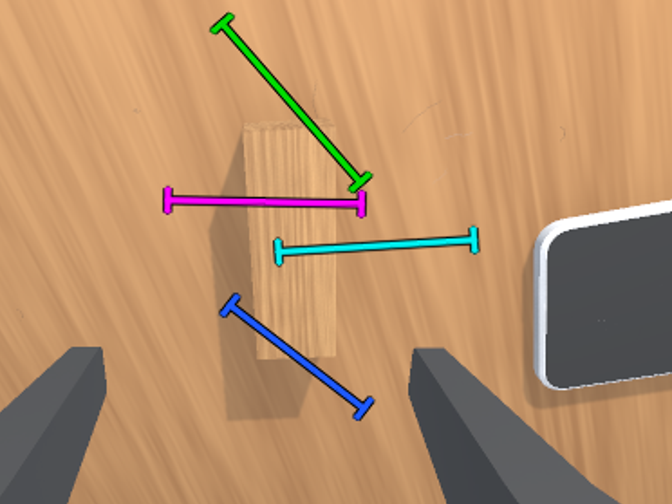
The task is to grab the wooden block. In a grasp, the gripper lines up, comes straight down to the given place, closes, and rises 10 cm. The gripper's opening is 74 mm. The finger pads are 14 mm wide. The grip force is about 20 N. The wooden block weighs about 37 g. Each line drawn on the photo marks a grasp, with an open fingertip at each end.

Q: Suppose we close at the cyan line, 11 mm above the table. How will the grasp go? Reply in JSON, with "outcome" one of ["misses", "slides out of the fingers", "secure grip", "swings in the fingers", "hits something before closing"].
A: {"outcome": "hits something before closing"}
